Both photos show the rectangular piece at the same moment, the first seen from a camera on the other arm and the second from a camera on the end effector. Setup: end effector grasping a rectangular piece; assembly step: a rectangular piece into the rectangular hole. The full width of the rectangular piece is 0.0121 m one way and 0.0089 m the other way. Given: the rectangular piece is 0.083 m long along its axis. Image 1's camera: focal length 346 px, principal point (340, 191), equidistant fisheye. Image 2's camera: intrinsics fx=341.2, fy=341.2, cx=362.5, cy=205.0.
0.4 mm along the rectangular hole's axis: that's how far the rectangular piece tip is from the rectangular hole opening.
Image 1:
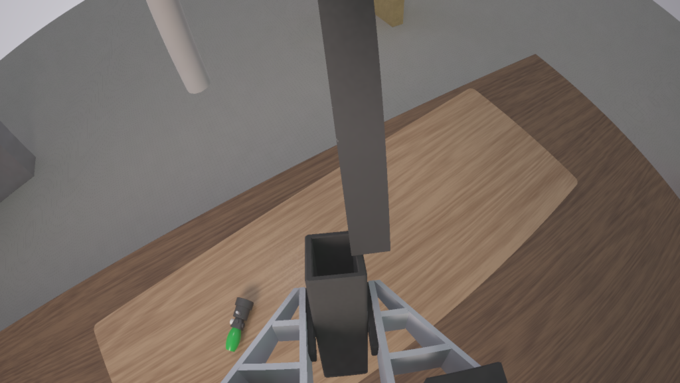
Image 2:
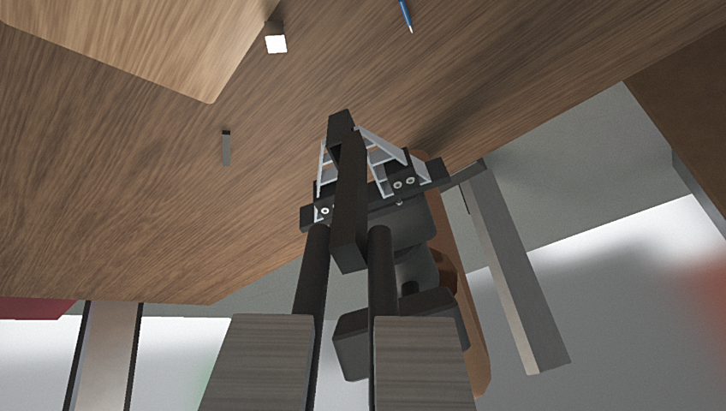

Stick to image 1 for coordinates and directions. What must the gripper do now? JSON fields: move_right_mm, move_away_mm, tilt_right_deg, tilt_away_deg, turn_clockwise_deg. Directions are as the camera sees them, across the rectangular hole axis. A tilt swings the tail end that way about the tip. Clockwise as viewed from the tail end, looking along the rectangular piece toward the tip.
{"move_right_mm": -8.3, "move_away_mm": -4.9, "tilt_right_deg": 3, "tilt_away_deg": 0, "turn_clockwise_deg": -2}
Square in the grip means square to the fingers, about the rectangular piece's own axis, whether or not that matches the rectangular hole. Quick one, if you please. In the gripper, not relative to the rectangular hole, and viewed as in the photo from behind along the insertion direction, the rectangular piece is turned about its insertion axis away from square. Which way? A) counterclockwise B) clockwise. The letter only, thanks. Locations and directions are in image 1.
A
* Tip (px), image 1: (368, 236)
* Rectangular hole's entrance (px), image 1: (333, 253)
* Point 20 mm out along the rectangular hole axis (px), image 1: (326, 177)
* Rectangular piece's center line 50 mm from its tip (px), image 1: (345, 13)
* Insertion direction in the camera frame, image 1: [0.06, 0.85, 0.52]
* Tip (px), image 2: (355, 142)
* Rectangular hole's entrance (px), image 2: (343, 155)
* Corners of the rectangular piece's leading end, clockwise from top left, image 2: (342, 134), (359, 129), (367, 149), (351, 154)
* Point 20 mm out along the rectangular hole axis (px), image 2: (342, 173)
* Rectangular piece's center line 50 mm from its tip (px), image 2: (352, 198)
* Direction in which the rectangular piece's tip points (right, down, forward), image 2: [0.01, -0.59, 0.81]
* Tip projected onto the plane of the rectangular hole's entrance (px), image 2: (355, 142)
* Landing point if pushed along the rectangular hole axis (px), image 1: (368, 237)
